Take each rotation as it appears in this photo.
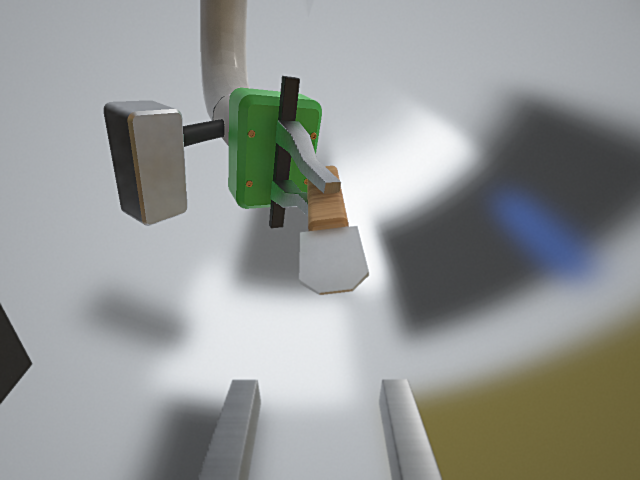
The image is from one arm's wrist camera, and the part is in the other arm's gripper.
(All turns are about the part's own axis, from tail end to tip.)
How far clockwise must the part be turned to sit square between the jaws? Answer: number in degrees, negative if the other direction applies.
+16.3

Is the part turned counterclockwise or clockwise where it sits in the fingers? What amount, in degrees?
Counterclockwise, 16.3°
